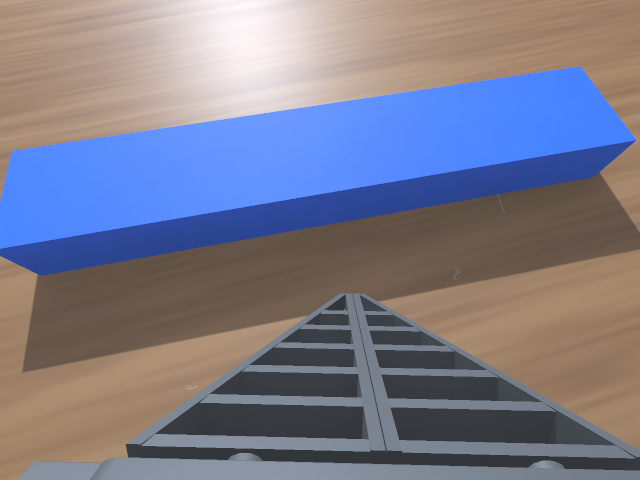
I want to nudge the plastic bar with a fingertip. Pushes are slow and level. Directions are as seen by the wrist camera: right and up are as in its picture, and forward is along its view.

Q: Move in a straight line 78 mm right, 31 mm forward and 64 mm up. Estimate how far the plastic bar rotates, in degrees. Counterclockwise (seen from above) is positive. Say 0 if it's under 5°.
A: 10
